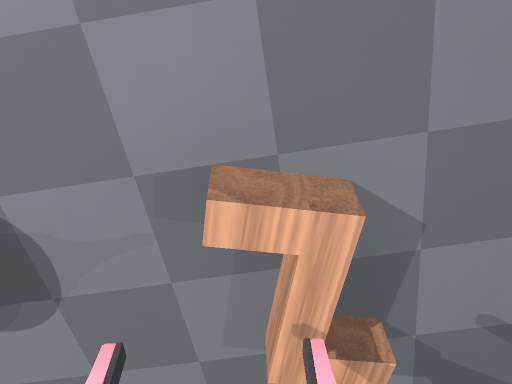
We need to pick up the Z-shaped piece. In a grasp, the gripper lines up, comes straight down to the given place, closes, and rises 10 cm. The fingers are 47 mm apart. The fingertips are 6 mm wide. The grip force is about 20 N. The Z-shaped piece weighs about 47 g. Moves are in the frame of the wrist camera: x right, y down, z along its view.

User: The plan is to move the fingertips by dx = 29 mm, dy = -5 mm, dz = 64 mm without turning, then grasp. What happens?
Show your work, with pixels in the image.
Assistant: Open fingertips: (241, 278) and (353, 275)
Their height above the table: 10 mm
Way in: clear.
The fingers overlap it by 16 mm from their tips.
Width at the pads: 19 mm
Once gripped, the pads press on it about 5° from head-on.
Weight: about 47 g
Center of mass: (305, 288), 4 mm horizontally from the middle of where it's gripped
The pads can hold that.
Answer: It's held firmly, and lifts cleanly.
